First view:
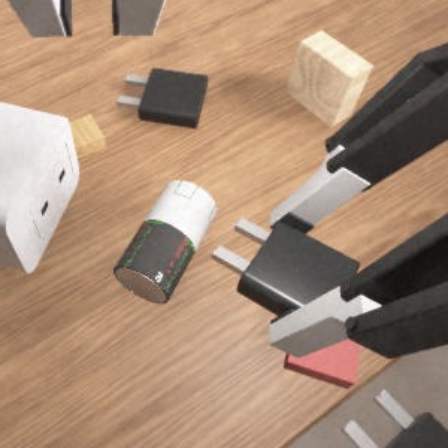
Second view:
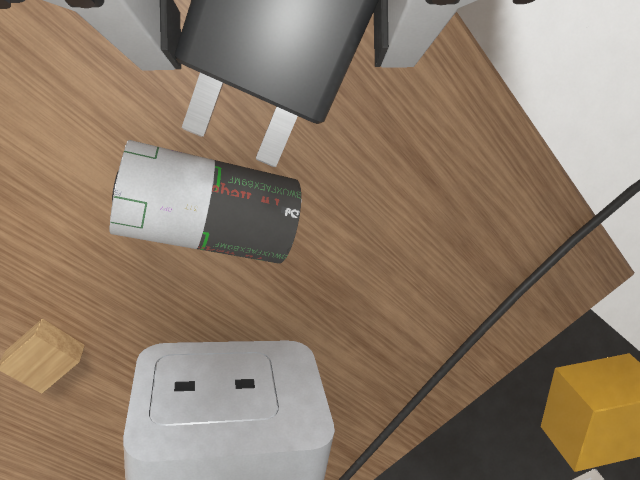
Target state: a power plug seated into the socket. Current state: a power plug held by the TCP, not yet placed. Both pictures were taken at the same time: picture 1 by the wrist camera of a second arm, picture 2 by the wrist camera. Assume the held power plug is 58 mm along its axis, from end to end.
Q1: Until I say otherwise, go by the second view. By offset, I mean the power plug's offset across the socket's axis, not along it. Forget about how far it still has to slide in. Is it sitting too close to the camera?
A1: Yes
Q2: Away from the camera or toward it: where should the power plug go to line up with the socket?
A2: Away from it
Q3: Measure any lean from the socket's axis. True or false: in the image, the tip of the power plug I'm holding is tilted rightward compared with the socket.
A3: False
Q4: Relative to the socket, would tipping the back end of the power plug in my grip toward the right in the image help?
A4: No
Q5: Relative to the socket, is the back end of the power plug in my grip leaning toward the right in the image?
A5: Yes
